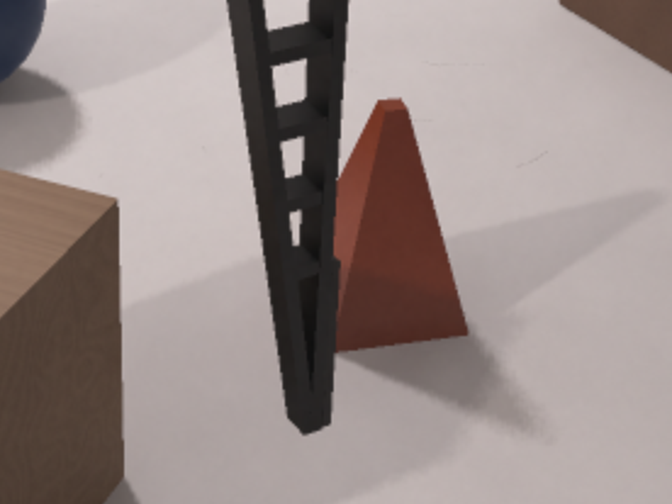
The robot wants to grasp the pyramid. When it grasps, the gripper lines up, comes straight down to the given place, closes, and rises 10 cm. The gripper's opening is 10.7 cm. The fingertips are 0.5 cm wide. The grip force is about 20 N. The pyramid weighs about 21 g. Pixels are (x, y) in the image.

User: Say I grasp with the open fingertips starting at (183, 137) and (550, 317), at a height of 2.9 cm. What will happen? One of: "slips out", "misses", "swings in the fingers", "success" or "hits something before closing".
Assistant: slips out
